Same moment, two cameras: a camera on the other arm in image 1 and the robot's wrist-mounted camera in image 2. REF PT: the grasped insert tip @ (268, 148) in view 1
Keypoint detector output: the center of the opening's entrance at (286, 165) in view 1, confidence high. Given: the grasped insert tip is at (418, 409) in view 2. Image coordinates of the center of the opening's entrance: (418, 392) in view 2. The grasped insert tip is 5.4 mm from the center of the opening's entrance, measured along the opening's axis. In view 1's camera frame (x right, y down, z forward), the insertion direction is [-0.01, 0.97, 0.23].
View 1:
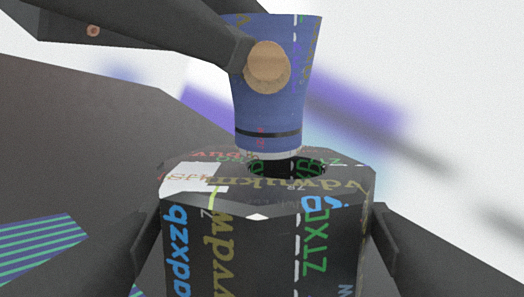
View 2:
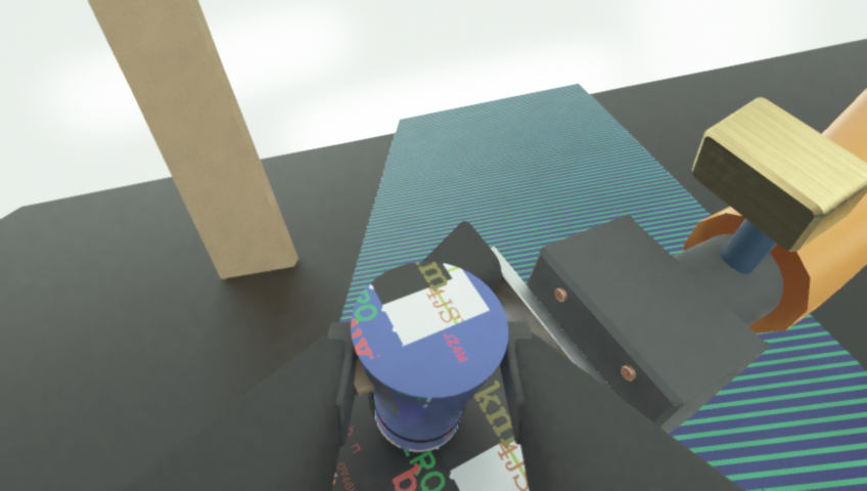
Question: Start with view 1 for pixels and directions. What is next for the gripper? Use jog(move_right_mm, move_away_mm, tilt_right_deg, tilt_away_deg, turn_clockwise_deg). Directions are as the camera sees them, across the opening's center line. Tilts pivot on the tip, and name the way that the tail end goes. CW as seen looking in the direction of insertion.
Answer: jog(6.5, -3.2, 0, 5, 0)

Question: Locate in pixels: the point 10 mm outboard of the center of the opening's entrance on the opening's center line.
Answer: (286, 138)

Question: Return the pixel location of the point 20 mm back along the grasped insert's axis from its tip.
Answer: (268, 92)

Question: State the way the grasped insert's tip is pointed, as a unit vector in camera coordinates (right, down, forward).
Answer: [0.00, 0.95, 0.31]

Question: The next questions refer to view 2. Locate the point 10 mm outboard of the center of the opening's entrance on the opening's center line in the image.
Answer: (417, 377)

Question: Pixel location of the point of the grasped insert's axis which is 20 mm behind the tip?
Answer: (423, 375)

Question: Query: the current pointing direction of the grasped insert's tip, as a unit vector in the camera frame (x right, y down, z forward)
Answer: [-0.09, 0.66, 0.75]

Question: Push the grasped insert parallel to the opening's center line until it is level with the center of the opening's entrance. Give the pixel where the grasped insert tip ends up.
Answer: (418, 416)

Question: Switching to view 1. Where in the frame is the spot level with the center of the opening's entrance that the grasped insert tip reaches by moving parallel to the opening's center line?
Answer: (268, 162)
